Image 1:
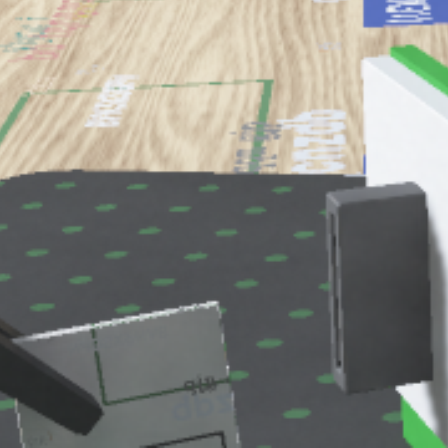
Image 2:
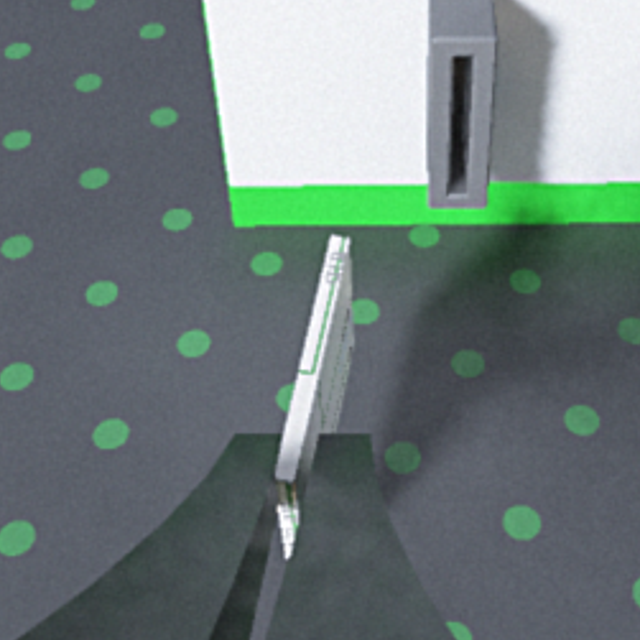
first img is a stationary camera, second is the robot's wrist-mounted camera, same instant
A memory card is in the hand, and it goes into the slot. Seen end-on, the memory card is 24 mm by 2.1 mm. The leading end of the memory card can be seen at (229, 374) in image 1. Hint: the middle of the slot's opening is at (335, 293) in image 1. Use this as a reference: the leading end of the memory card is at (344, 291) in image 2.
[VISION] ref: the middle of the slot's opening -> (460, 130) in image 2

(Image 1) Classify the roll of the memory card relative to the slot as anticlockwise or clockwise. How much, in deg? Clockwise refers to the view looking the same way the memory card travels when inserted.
clockwise, 0.6 deg
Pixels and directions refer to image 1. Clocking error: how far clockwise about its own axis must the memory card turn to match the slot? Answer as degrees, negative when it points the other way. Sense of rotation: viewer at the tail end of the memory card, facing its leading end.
-0.6
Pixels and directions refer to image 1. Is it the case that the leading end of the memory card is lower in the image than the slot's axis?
yes
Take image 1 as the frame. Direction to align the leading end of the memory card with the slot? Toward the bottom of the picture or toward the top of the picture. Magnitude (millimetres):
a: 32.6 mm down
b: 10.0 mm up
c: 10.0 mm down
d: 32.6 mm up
b
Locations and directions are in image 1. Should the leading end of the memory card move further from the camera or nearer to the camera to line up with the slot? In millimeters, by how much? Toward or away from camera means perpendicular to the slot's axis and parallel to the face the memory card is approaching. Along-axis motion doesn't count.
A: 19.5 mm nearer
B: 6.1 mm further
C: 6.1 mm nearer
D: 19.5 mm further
A
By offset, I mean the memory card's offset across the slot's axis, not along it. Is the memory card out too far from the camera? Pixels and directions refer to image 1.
Yes
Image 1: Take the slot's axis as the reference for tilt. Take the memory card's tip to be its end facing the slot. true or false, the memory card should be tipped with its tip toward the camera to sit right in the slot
false
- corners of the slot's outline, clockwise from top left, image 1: (330, 214), (334, 218), (340, 372), (336, 367)
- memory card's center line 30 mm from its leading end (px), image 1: (31, 413)
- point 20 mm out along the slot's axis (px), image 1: (203, 312)
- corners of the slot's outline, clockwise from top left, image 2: (454, 58), (473, 57), (467, 196), (449, 196)
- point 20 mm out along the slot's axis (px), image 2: (469, 246)
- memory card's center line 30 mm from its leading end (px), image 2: (294, 512)
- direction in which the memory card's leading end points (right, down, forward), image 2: [0.16, -0.72, 0.67]
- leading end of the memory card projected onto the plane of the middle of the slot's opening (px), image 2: (346, 214)
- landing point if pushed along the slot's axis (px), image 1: (315, 361)
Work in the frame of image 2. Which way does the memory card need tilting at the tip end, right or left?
Left
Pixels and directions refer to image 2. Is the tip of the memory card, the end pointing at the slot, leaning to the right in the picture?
Yes
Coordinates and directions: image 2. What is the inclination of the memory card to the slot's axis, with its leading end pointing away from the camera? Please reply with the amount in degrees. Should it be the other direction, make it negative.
-5.5
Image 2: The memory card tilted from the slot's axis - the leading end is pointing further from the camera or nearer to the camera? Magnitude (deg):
nearer, 5.5 deg
